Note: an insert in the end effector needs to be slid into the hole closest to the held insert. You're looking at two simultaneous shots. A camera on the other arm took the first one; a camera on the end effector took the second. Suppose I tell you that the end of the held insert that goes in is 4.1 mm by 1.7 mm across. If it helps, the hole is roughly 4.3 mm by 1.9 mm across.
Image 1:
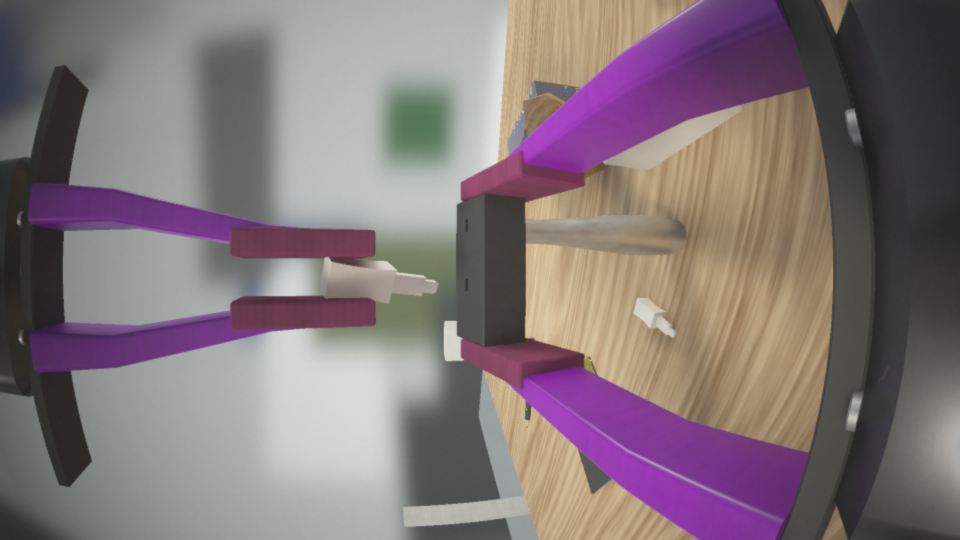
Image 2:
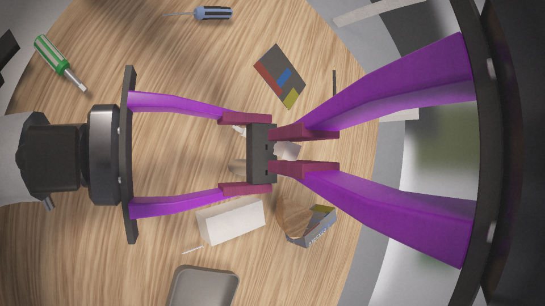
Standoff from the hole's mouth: 10.0 mm
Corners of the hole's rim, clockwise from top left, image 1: (465, 278), (468, 279), (468, 291), (465, 291)
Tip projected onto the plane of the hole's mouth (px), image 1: (463, 286)
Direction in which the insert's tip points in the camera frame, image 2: [-0.25, -0.12, 0.96]
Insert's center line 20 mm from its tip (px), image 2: (282, 148)
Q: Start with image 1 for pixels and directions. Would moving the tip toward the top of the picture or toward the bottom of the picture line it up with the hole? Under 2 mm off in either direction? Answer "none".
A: none
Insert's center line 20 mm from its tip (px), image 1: (381, 281)
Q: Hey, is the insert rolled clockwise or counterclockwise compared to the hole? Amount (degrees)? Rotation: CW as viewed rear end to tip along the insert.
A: Can't tell exactly from this view: somewhere between 40° clockwise and 1° clockwise. A closer look or another angle would help.
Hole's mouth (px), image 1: (466, 285)
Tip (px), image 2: (274, 146)
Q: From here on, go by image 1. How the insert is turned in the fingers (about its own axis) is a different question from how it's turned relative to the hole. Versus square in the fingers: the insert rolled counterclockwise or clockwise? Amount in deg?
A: Hard to tell from this view: probably between 44° clockwise and 5° clockwise. I'd look again from closer, or from another side.
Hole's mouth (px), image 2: (266, 147)
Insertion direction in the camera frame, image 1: [0.89, 0.00, 0.46]
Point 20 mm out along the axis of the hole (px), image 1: (409, 286)
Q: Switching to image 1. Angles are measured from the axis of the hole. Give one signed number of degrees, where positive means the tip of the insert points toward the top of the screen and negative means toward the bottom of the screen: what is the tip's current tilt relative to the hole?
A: -6
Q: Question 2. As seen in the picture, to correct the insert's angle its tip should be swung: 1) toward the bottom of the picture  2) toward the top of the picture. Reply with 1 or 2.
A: 2
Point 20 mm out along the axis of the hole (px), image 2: (277, 146)
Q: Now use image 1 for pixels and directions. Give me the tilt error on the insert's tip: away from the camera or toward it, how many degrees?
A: Away from the camera, 10°
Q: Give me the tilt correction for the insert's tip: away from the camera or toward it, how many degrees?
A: Toward the camera, 10°
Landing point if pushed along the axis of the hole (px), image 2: (269, 146)
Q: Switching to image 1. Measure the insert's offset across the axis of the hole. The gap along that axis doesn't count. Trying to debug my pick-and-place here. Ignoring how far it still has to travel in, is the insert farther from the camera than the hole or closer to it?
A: Farther
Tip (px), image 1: (436, 287)
